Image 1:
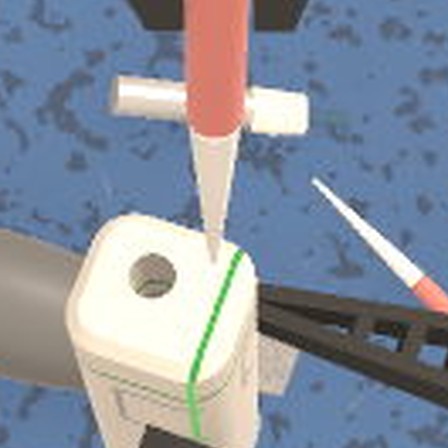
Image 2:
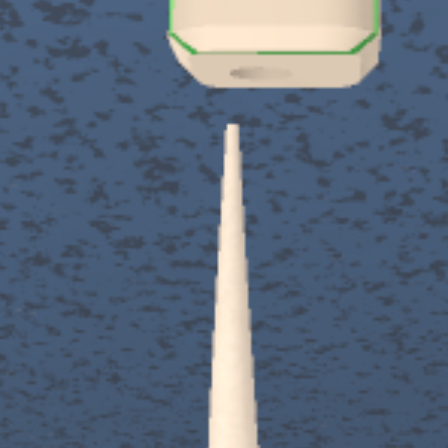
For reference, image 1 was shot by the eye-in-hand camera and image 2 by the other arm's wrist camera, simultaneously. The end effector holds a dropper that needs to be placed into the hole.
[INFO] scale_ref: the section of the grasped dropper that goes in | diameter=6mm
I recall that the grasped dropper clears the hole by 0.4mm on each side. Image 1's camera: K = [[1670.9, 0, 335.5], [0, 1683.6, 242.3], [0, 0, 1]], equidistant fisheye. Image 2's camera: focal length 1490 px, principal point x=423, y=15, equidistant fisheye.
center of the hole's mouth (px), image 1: x=152, y=276
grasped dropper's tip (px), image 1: x=213, y=259
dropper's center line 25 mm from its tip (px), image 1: x=214, y=181
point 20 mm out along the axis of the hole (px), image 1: x=142, y=216
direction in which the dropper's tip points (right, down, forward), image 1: [-0.07, 0.38, 0.92]
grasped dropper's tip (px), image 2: x=232, y=125
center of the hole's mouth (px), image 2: x=260, y=73
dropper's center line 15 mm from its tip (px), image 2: x=232, y=273
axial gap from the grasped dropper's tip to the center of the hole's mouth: 7.1 mm
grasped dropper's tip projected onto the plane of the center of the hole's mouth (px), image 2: x=233, y=57
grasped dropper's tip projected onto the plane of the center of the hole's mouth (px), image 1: x=215, y=279
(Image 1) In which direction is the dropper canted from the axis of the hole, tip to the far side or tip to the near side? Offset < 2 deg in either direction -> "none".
none
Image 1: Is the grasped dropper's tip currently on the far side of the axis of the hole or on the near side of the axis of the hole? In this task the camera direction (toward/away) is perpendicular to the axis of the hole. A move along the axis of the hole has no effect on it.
near side
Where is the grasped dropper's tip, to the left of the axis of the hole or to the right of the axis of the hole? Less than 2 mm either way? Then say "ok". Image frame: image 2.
left
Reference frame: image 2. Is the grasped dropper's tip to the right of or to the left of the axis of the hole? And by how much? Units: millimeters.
left, 2.9 mm
